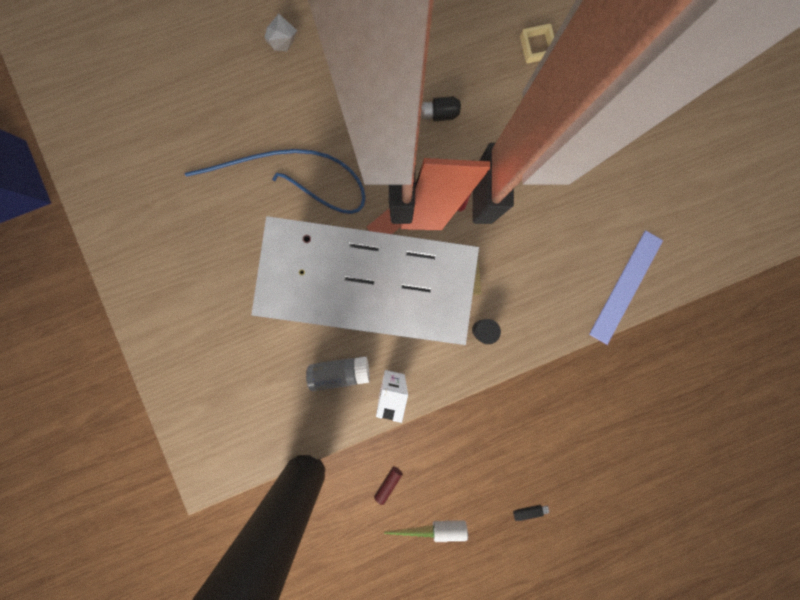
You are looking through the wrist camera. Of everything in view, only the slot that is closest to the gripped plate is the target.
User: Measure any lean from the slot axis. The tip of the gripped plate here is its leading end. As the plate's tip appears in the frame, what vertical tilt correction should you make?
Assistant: Tip tilted up

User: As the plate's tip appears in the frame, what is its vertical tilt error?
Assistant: Tip tilted down

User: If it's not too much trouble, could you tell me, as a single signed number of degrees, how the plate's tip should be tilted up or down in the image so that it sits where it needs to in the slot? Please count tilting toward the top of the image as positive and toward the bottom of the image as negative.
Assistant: +4°

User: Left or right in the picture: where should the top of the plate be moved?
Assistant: Left

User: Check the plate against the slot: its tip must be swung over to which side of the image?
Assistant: Right

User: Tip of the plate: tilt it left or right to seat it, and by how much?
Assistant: Right by 5°

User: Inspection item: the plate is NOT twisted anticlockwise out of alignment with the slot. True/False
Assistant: False

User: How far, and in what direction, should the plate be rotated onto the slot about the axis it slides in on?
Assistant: 8 degrees clockwise

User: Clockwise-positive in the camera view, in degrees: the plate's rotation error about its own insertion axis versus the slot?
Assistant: -8°

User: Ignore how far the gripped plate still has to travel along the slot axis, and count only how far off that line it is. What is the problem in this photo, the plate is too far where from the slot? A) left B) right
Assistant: A

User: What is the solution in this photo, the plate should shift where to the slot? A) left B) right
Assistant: B

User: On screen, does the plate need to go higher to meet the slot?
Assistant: No

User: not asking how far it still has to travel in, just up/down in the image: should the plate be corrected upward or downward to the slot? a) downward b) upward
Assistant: a

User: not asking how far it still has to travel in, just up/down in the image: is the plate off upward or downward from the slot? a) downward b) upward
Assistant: b
